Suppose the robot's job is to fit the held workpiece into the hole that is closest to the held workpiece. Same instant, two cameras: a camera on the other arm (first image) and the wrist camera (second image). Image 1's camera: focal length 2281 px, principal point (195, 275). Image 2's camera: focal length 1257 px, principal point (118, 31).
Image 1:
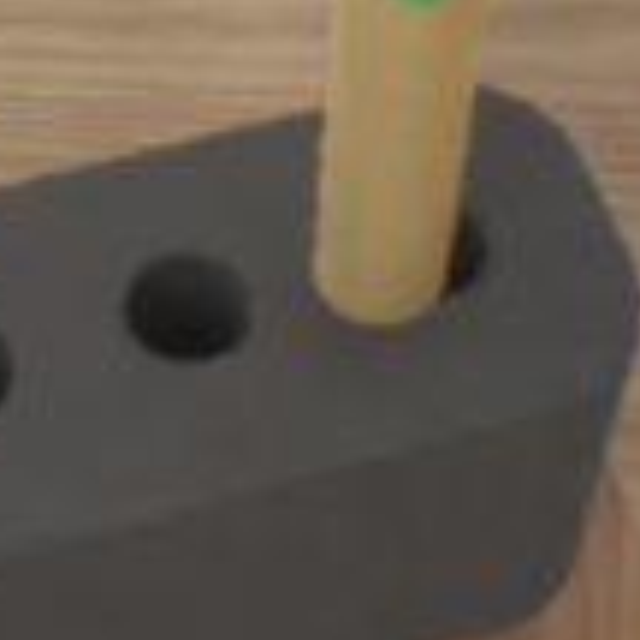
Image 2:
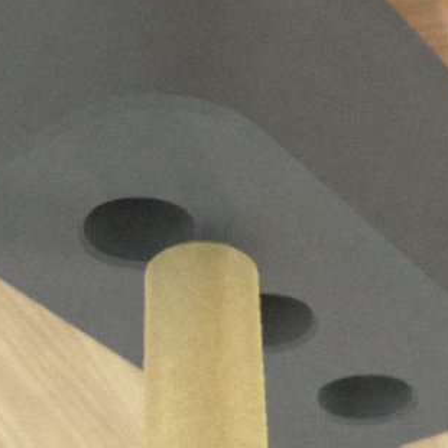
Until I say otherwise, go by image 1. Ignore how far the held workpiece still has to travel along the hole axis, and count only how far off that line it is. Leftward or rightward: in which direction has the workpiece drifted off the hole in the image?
Leftward
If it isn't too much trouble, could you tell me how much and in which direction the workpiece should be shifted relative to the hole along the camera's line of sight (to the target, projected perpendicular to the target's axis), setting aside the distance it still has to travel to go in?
4.7 mm away from the camera
